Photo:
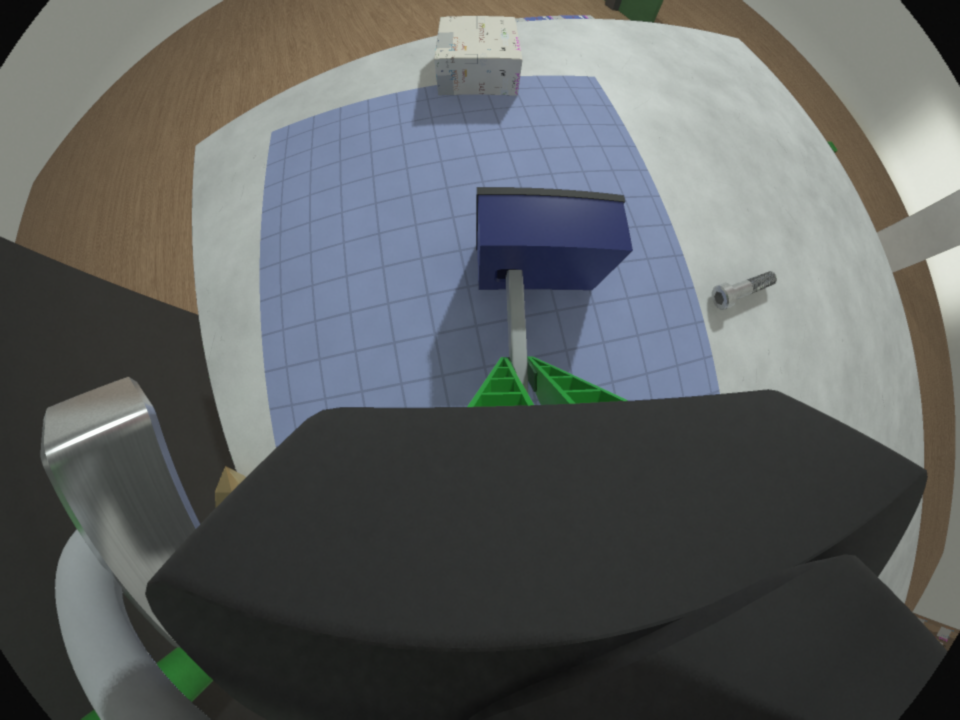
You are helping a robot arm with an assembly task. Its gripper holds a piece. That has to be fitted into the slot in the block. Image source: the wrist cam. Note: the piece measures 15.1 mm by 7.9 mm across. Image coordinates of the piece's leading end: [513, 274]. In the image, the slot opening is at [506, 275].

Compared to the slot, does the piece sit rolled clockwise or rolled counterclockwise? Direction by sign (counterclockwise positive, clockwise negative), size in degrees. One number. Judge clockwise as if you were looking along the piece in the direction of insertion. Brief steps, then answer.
Across its leading end, its midline runs from [506, 274] to [520, 274]
Matched to the slot, that would run from [506, 274] to [520, 274]
So it's rolled about 0°
=> 0

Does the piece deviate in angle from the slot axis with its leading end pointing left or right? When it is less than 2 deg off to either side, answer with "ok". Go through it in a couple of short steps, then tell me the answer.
Leading end at [513, 274]
50 mm back along its center line: [518, 365]
If it were straight, that would be at [517, 365]
The difference has a component of 0.3 px right
At about 1.91 px/mm, that's 0.3 / 1.91 = 0.2 mm
Its rear end leans asin(0.2 / 50) = 0° that way
=> ok

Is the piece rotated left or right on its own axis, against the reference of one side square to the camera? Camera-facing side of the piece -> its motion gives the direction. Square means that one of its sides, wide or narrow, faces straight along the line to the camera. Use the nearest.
Right

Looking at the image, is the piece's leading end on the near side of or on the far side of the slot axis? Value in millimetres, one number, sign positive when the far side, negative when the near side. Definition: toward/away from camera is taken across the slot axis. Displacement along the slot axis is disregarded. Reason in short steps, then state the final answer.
Leading end at [513, 274], slot at [506, 275]
Gap along the axis ≈ 0.2 mm
Pushed straight in, it lands at [513, 274]
Its miss has a component of 1.1 px to the near side
Scale that way ≈ 0.63 px/mm
Offset = 1.1 / 0.63 = 1.7 mm
=> -1.7
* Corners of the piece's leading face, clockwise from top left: [507, 269], [522, 269], [519, 279], [505, 279]
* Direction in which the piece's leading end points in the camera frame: [-0.02, -0.99, 0.12]
